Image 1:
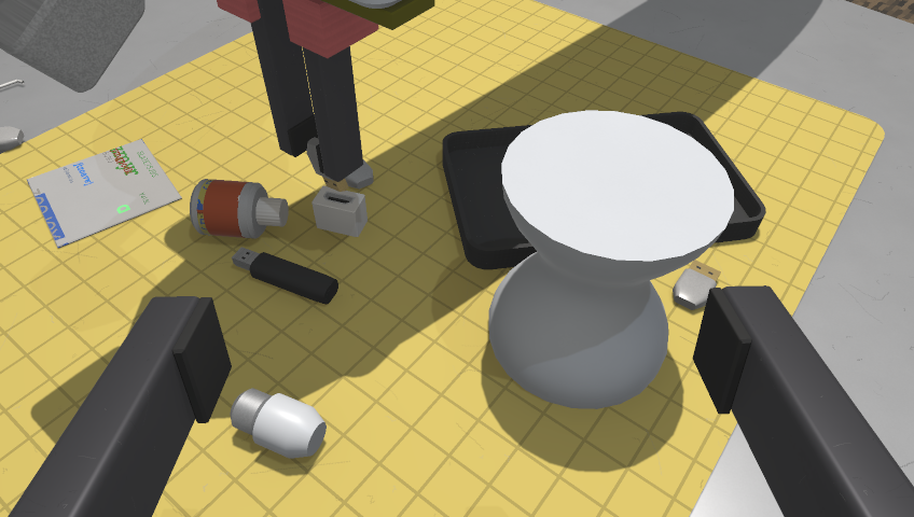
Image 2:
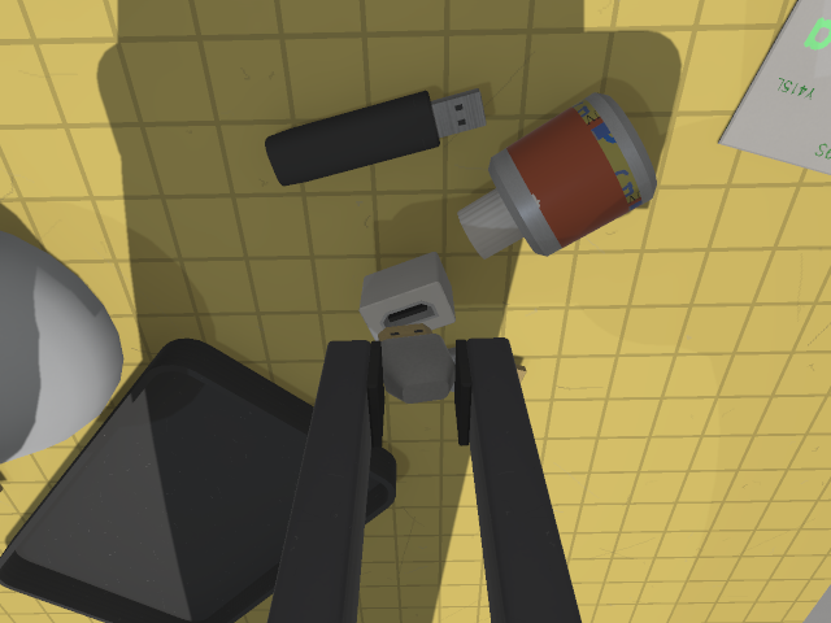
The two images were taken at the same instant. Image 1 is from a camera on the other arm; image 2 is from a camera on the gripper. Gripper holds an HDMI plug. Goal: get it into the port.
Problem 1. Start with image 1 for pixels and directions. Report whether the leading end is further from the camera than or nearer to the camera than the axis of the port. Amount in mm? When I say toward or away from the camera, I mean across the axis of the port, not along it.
1 mm nearer

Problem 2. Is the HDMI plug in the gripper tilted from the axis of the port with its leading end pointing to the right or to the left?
right

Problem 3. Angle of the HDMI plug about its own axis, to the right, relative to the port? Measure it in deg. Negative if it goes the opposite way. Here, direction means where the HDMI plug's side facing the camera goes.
-21

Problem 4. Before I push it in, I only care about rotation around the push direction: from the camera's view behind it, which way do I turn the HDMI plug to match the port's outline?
Counterclockwise

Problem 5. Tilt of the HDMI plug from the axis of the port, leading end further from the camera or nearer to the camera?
nearer

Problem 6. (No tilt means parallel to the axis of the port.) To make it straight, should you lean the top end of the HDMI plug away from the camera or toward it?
toward
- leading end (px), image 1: [336, 186]
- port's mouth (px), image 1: [338, 198]
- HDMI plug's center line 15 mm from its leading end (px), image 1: [326, 163]
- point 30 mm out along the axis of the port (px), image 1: [330, 151]
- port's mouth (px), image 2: [407, 316]
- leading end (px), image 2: [404, 332]
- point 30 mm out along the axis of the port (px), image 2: [407, 388]
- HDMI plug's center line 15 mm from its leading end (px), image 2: [414, 361]
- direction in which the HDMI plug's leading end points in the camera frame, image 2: [-0.19, -0.43, 0.88]
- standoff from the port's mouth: 9 mm
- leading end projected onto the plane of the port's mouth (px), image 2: [404, 314]
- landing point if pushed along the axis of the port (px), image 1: [338, 199]

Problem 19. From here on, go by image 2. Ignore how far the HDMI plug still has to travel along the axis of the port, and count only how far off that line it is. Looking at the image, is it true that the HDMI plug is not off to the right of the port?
Yes

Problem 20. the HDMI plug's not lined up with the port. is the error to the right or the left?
to the left
